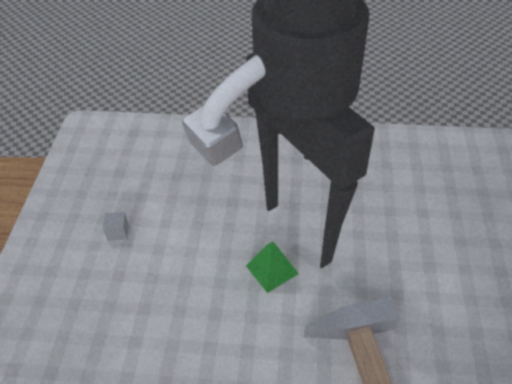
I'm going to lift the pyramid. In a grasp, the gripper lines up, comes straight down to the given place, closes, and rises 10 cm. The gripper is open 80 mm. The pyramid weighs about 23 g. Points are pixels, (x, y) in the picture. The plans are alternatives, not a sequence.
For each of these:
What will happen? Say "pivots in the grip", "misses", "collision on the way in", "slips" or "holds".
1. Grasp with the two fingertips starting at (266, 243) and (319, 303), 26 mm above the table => holds
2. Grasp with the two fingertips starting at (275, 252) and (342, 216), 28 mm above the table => collision on the way in
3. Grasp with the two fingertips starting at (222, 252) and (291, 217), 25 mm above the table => misses
